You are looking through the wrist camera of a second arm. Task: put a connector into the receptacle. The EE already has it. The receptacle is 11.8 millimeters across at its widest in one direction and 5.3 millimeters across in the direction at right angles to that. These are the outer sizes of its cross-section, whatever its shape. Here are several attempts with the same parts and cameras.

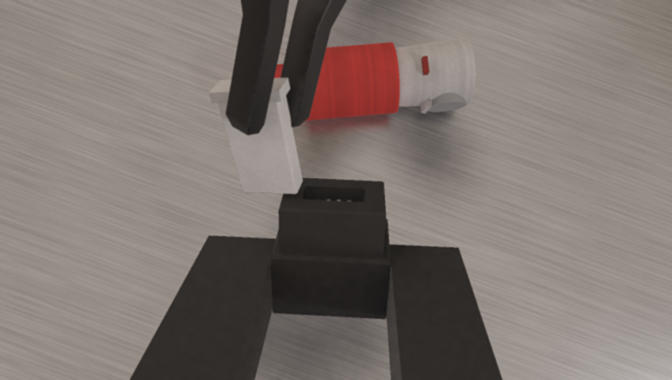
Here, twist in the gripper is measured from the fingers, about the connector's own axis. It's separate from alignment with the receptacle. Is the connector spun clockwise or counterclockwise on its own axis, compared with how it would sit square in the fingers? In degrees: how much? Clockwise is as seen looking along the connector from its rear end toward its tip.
24° counterclockwise

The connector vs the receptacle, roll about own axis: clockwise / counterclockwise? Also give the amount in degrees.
10° clockwise

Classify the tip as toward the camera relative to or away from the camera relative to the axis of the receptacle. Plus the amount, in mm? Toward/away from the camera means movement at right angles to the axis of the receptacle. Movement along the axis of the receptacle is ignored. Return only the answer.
0.8 mm away
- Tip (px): [272, 187]
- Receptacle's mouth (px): [334, 193]
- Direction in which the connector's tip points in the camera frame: [0.13, 0.82, 0.56]
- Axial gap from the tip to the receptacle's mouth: 1.1 mm

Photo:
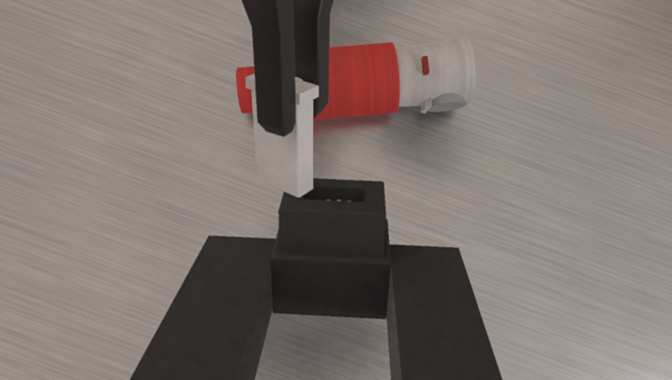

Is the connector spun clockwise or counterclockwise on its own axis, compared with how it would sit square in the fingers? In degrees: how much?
6° clockwise

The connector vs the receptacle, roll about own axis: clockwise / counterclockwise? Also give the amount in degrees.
34° clockwise

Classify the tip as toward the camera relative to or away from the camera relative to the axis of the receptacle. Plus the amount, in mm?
3.0 mm away
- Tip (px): [284, 184]
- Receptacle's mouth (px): [334, 193]
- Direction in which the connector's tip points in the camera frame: [-0.02, 0.85, 0.52]
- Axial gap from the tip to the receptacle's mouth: 0.4 mm

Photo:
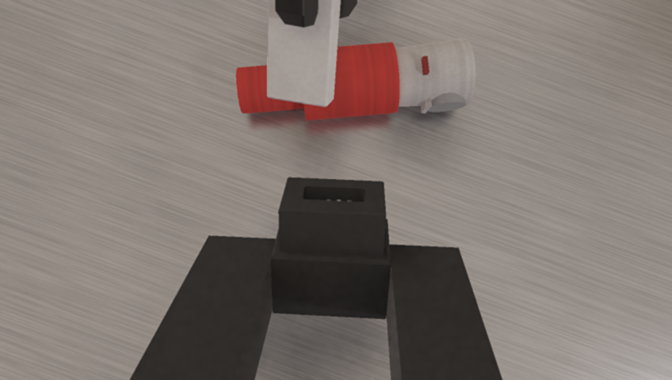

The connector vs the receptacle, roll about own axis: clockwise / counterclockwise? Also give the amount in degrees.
13° clockwise

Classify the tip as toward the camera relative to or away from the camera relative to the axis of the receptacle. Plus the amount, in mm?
0.6 mm away
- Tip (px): [300, 98]
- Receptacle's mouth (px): [334, 193]
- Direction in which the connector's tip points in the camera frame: [-0.07, 0.88, 0.47]
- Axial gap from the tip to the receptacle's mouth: 18.6 mm

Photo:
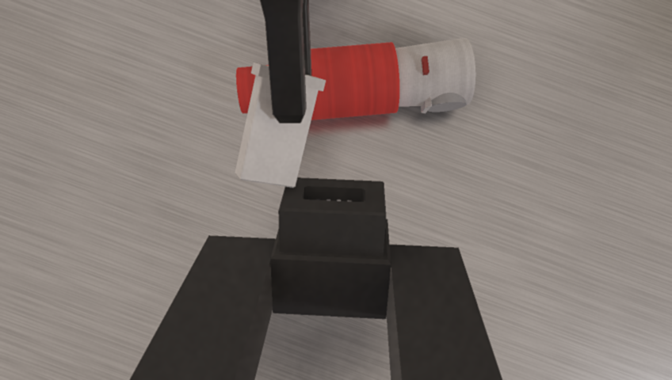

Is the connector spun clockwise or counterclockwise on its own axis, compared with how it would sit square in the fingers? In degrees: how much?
22° counterclockwise

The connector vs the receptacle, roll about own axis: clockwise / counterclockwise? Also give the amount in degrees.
24° counterclockwise

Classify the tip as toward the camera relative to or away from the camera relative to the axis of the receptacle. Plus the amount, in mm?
1.7 mm away
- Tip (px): [264, 180]
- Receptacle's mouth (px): [334, 193]
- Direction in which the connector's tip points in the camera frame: [-0.24, 0.95, 0.21]
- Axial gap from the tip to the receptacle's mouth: 2.0 mm
